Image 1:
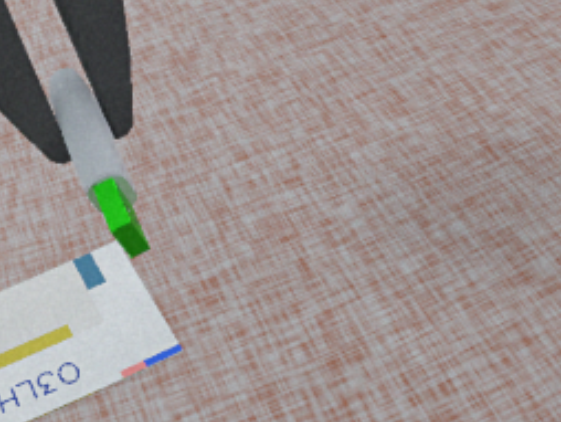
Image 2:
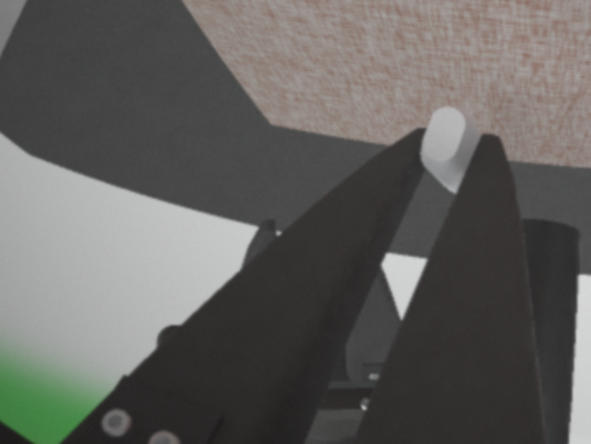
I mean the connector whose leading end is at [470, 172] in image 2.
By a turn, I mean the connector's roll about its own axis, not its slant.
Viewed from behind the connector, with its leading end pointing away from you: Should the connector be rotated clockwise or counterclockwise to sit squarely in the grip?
counterclockwise

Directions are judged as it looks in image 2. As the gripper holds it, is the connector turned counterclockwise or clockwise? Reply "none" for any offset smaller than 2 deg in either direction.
clockwise
